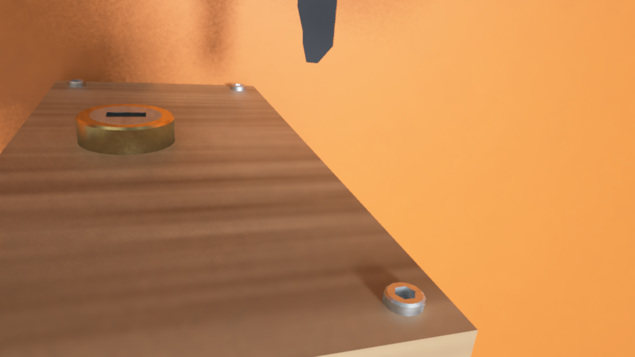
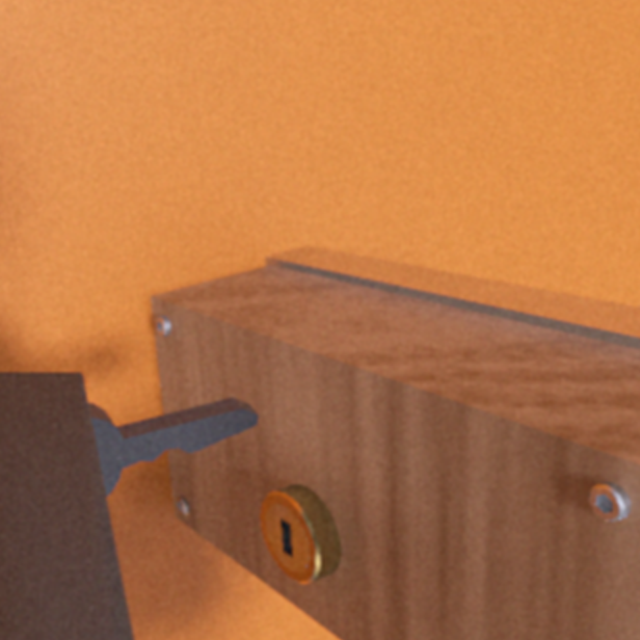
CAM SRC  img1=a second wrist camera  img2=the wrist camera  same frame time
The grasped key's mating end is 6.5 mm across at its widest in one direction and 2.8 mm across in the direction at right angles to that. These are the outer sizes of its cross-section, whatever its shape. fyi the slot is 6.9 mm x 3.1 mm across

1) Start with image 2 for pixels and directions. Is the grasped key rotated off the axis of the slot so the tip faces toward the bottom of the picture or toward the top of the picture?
down
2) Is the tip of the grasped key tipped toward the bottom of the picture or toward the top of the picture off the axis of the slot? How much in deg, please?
down, 3°
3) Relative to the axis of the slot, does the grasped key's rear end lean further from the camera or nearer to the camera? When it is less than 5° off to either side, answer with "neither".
neither
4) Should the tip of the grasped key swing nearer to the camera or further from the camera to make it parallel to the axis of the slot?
further
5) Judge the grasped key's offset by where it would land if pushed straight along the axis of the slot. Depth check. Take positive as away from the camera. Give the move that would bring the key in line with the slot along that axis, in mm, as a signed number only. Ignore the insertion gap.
+27
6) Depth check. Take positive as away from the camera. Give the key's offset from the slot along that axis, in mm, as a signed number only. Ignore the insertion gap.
-27
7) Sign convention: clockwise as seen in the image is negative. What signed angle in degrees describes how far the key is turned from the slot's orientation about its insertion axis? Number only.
-23
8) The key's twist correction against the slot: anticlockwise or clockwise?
The twist correction is anticlockwise.
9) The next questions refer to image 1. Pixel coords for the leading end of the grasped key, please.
(312, 62)
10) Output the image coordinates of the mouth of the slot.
(126, 114)
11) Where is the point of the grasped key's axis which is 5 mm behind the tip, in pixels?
(314, 32)
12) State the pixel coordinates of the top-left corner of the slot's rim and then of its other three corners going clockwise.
(106, 112), (145, 112), (146, 117), (105, 116)
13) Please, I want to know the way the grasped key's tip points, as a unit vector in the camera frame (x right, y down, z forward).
[-0.08, 0.95, 0.30]
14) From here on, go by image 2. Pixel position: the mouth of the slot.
(287, 538)
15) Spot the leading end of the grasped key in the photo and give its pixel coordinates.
(253, 414)
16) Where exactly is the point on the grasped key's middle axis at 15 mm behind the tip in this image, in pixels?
(161, 438)
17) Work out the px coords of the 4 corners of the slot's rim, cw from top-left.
(280, 517), (291, 524), (293, 558), (282, 551)
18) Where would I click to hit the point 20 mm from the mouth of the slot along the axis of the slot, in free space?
(188, 573)
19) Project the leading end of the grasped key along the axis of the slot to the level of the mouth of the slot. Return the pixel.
(325, 391)
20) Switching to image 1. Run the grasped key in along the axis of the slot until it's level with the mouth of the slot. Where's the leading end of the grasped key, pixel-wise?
(306, 134)
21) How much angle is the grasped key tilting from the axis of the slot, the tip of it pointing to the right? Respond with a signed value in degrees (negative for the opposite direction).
0
